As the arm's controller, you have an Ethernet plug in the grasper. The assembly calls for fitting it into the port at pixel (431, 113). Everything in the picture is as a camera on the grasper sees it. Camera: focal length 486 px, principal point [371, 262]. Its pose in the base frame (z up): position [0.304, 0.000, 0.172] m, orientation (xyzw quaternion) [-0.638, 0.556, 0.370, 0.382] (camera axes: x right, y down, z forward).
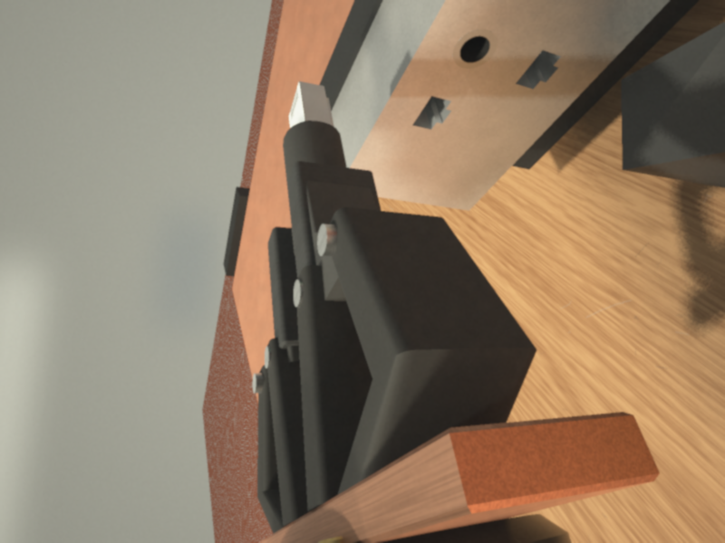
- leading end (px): [305, 100]
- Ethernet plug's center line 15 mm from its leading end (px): [312, 141]
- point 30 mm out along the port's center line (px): [455, 188]
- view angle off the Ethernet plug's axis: 39 degrees
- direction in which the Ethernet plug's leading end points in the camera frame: [-0.17, -0.84, 0.52]
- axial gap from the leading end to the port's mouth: 8.7 mm
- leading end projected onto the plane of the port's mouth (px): [302, 78]
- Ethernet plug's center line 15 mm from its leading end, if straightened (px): [311, 142]

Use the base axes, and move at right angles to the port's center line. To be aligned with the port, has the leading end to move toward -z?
yes

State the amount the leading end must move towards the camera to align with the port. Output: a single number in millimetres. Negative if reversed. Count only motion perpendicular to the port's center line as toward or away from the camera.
-24.8

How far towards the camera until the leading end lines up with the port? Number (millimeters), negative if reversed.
-24.8

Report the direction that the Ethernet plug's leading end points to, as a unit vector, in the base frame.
[0.79, 0.62, -0.01]

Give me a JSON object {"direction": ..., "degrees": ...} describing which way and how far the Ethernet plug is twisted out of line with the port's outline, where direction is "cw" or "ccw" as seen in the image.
{"direction": "ccw", "degrees": 3}

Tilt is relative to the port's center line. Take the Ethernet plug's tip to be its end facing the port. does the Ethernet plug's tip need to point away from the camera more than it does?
no

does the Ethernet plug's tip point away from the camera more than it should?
yes

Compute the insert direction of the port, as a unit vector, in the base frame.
[0.81, 0.59, 0.00]

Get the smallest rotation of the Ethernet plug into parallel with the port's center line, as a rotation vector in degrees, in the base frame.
[0, 0, -2]
